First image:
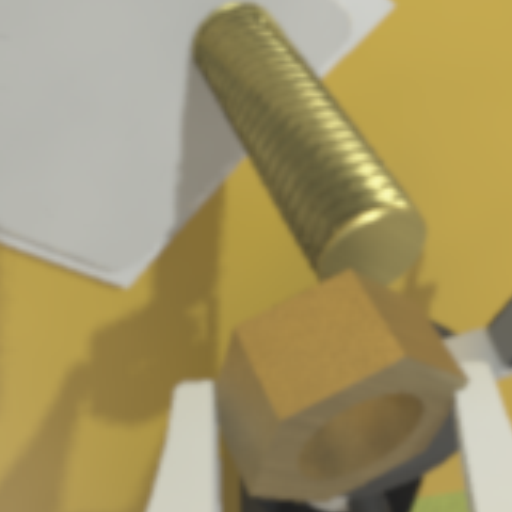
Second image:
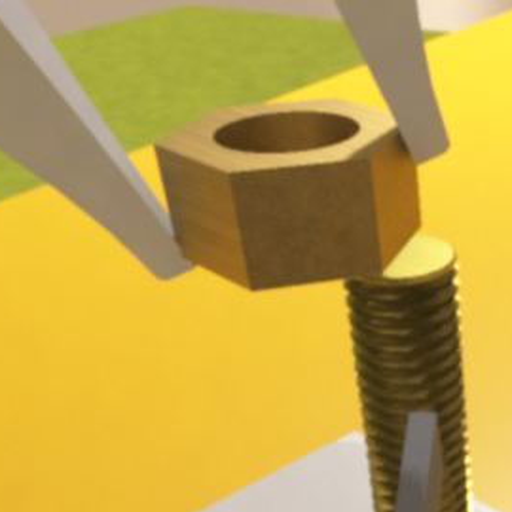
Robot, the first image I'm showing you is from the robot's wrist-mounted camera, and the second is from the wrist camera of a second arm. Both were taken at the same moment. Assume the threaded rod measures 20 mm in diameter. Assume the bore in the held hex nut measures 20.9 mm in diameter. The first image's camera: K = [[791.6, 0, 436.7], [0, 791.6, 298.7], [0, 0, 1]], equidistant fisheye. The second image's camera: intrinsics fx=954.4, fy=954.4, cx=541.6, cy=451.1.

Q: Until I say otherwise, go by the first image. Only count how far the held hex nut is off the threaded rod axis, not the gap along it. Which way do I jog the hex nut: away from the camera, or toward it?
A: toward
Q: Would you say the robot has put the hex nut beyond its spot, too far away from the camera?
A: Yes
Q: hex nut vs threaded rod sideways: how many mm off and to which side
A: 16 mm, left
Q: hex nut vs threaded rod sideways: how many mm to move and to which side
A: 16 mm, right
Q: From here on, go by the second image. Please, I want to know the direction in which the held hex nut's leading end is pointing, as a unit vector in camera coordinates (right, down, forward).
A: [0.00, 0.82, 0.57]
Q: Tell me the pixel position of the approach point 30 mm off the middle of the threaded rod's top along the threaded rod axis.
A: (382, 67)
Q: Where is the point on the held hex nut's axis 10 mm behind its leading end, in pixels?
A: (294, 178)
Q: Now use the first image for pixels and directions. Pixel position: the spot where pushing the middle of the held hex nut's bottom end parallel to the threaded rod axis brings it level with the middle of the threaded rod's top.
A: (296, 321)
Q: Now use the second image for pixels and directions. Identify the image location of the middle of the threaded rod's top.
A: (399, 255)
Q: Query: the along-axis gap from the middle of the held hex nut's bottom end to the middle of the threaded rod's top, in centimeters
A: 0.7
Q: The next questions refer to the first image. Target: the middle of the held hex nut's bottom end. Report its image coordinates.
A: (313, 352)
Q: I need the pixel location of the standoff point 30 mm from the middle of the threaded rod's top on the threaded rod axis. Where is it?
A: (473, 402)
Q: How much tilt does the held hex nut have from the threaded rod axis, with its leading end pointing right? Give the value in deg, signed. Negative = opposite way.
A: 0
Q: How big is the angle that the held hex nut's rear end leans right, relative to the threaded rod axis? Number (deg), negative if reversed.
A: 0
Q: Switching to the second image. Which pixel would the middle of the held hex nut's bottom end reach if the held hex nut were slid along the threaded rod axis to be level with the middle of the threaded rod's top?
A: (310, 283)
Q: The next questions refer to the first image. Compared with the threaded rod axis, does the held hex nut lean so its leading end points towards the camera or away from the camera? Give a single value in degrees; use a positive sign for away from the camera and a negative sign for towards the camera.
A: 0
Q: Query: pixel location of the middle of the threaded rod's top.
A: (375, 256)
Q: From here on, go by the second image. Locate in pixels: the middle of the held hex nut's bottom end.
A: (304, 242)
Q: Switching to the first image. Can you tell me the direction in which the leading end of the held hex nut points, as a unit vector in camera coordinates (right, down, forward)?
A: [-0.49, -0.71, 0.51]
